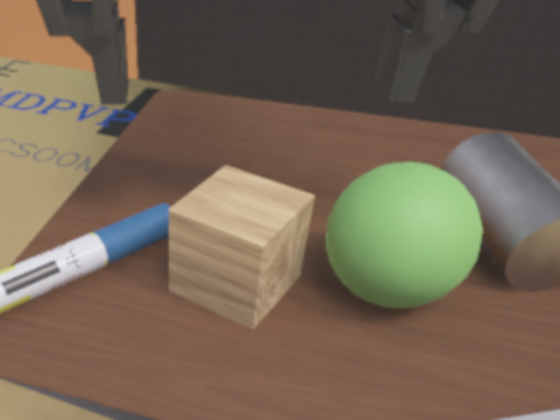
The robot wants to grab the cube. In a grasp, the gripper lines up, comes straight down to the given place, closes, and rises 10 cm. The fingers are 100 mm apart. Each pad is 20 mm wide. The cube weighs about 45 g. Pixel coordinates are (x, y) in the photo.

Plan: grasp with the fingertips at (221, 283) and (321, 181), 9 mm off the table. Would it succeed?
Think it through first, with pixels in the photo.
Way in: a finger hits the cube at (246, 227).
Answer: No.
